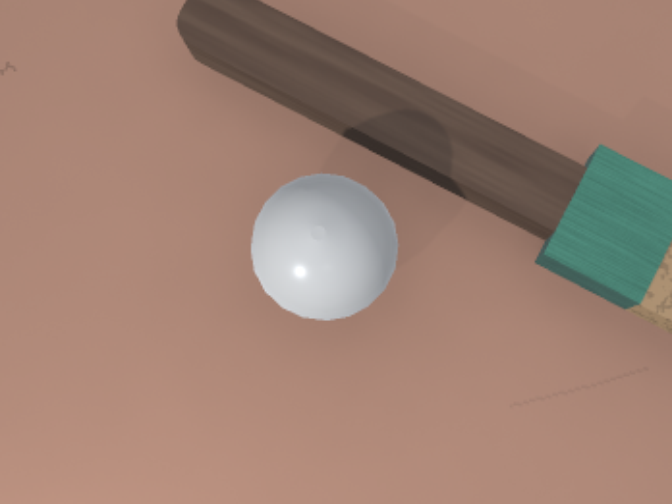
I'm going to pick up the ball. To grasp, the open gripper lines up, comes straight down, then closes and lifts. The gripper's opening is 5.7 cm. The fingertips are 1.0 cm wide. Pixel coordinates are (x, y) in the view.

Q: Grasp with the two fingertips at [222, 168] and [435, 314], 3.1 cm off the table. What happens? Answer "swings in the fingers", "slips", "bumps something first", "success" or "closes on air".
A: slips
